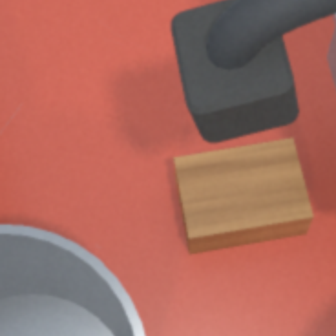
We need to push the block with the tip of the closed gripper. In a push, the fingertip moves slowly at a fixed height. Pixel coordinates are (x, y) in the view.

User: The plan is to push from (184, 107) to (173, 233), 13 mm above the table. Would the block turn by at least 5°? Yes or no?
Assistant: Yes
